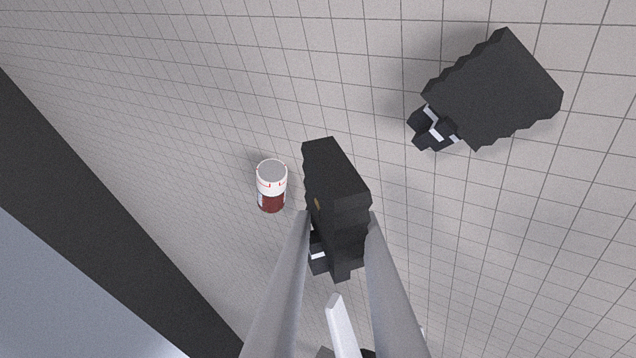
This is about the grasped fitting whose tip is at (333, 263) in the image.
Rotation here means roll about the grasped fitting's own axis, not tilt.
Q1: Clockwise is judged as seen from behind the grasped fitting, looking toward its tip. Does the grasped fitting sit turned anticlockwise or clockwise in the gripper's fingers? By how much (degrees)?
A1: 21.1 degrees anticlockwise
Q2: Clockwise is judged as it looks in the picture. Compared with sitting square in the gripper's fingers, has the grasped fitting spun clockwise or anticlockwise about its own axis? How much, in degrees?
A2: 21.1 degrees anticlockwise
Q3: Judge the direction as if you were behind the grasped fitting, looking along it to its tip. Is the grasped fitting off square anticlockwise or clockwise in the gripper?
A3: Anticlockwise
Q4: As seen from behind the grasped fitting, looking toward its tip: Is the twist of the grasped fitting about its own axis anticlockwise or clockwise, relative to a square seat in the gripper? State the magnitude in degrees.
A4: 21.1 degrees anticlockwise
